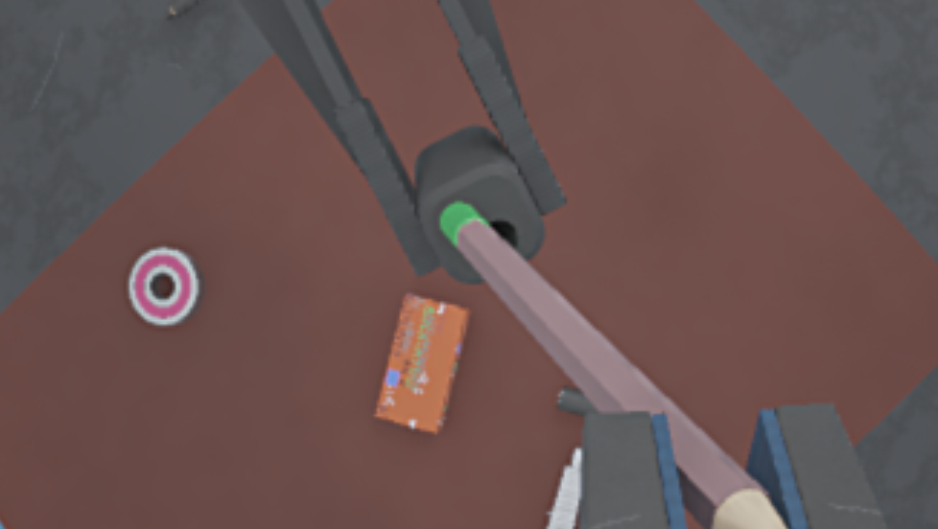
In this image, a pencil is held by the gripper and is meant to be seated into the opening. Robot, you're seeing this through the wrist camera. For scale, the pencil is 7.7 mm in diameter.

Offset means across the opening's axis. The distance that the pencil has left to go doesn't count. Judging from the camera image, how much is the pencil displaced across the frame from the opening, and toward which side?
7 mm toward the left
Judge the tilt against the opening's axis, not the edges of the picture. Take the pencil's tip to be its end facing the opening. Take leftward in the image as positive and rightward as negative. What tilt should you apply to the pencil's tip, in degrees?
-10°
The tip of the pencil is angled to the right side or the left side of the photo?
It is angled to the left side.
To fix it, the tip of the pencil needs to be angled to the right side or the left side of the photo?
It needs to be angled to the right side.
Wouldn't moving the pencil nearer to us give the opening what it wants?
No
